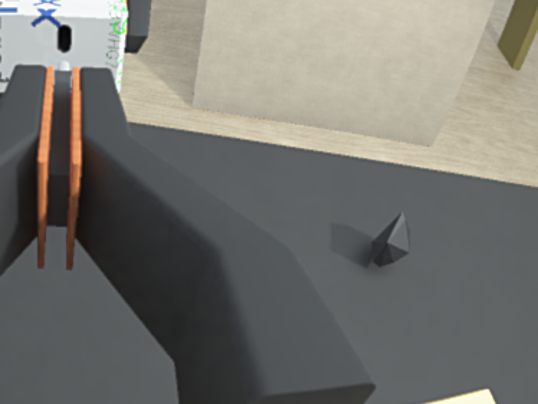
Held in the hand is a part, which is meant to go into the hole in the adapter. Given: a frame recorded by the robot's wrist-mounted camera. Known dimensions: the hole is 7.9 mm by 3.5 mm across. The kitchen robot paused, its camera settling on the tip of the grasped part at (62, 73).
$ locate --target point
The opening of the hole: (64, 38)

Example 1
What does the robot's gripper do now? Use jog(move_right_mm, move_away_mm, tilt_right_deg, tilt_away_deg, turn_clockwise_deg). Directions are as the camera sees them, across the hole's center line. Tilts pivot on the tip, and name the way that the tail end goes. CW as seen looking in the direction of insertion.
jog(0.0, 0.0, 0, 0, 0)
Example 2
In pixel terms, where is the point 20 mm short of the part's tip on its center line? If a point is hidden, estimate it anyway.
(61, 119)
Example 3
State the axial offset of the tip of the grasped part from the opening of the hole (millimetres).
19.9
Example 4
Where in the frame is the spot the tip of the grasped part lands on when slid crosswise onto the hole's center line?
(62, 73)
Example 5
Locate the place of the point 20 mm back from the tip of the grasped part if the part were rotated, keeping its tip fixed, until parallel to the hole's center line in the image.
(61, 119)
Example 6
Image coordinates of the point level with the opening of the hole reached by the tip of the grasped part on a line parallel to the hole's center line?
(64, 38)
